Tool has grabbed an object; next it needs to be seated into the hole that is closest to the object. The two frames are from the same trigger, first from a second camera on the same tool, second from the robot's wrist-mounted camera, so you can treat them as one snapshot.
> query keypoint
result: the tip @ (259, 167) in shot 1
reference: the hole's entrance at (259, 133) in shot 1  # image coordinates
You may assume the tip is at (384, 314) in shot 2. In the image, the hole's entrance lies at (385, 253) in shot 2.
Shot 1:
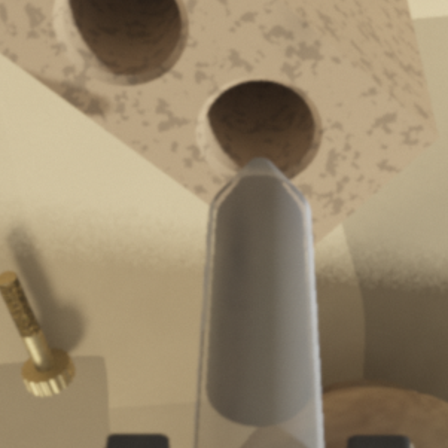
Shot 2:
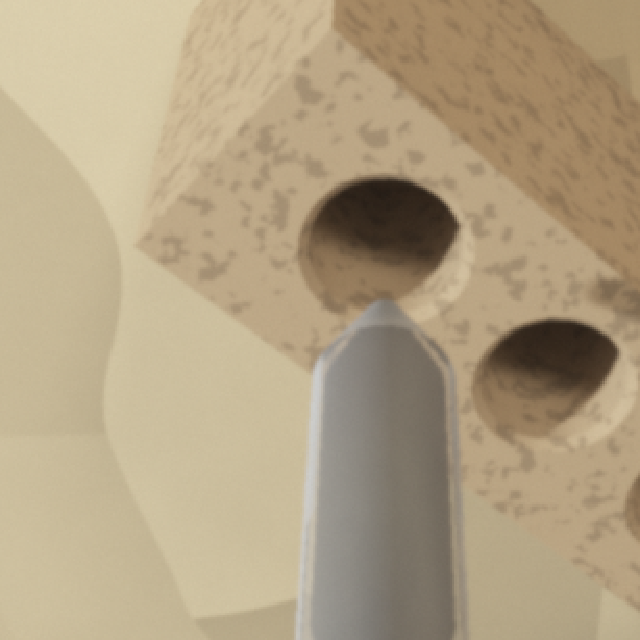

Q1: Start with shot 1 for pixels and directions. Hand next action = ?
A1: It's lined up and straight, so push it straight in.

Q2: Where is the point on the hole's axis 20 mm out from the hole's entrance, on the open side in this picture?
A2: (259, 200)

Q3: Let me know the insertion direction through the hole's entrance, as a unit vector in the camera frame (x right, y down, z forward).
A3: [0.01, -0.66, 0.75]

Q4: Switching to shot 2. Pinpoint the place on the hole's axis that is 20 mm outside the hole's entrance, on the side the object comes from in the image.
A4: (384, 347)

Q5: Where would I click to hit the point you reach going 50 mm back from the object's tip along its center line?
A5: (383, 614)

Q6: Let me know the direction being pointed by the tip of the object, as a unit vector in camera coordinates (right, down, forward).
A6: [0.01, -0.66, 0.75]

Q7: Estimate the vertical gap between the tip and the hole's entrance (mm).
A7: 12.0 mm

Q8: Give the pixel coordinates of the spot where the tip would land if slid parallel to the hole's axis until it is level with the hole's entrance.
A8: (385, 259)

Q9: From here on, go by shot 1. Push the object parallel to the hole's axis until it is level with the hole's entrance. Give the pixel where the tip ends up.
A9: (259, 129)

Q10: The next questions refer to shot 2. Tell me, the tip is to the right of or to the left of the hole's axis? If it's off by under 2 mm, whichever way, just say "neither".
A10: neither

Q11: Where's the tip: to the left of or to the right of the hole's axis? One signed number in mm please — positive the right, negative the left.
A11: -0.1
